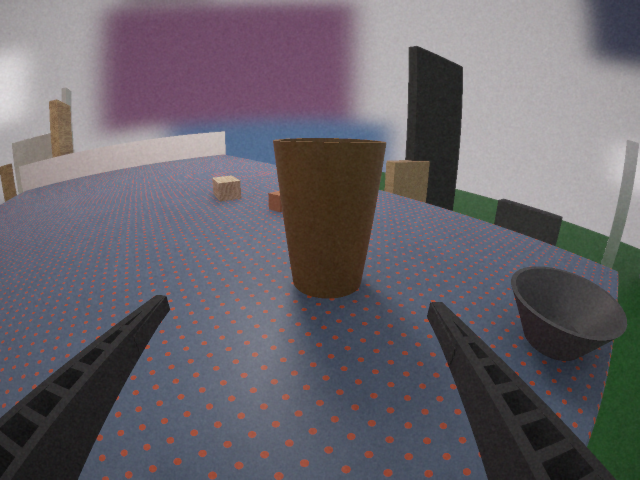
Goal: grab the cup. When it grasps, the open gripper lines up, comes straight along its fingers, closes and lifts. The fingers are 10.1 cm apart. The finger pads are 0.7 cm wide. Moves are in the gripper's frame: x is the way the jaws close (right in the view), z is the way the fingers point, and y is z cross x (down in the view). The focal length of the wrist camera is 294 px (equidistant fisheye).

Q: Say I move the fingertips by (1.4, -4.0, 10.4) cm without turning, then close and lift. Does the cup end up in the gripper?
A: Yes
